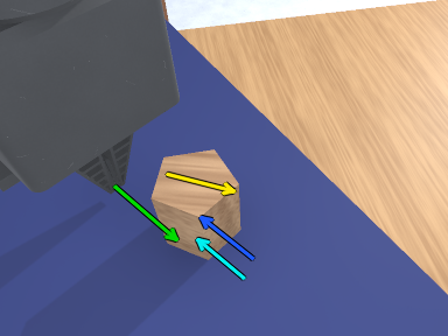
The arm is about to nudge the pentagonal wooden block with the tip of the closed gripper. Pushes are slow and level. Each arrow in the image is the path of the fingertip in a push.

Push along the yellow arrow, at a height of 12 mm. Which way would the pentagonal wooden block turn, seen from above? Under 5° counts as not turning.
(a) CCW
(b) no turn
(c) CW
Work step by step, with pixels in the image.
The push goes from (167, 174) to (233, 191).
In the image, it goes mostly right.
The center of mass is at (198, 205). Projected to the push's height, it's at (200, 214).
The push's line passes above the center of mass.
Pushing right, above the center of mass, turns it clockwise.
Answer: c
